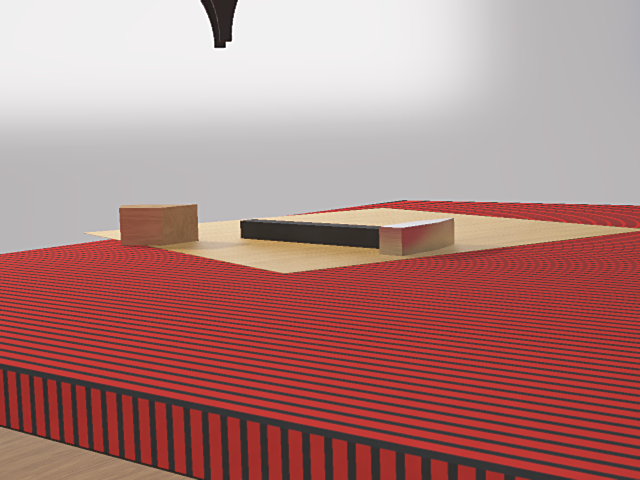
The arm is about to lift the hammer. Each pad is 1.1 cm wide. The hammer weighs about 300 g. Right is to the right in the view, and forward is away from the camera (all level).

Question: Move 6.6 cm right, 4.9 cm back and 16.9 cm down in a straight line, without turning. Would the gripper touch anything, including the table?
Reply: Yes.
